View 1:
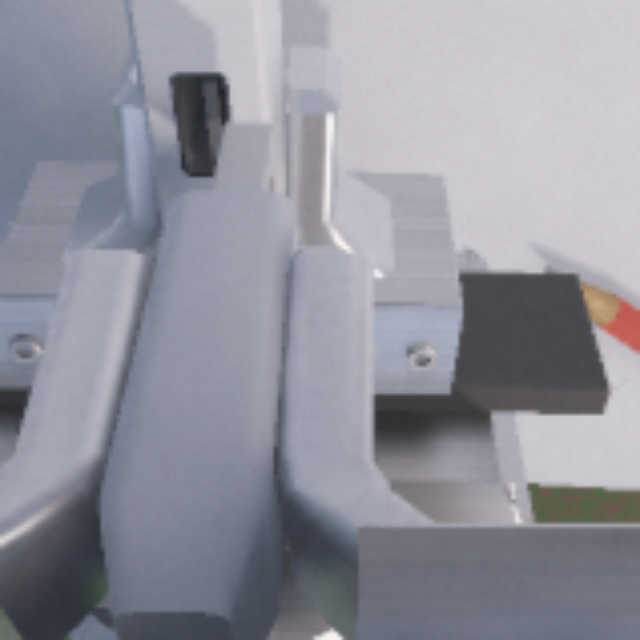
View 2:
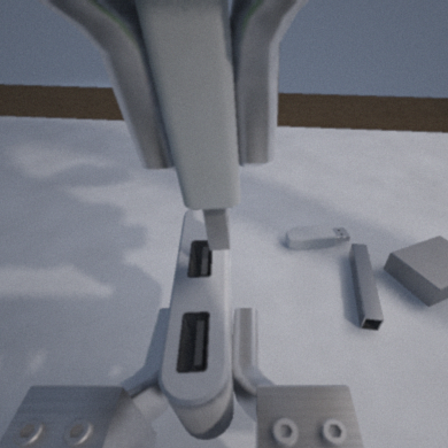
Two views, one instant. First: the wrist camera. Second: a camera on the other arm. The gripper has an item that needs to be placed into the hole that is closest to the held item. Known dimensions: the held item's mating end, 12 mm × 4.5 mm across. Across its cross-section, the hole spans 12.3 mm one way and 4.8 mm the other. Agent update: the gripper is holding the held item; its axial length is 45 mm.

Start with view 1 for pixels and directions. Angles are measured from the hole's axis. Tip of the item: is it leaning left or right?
Right.
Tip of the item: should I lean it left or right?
Left.
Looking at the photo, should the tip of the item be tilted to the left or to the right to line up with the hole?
To the left.
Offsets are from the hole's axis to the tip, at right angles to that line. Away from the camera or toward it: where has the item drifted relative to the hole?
Toward it
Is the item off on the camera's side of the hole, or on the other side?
the camera's side
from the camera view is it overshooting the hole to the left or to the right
to the right
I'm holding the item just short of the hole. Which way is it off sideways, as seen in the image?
Right.
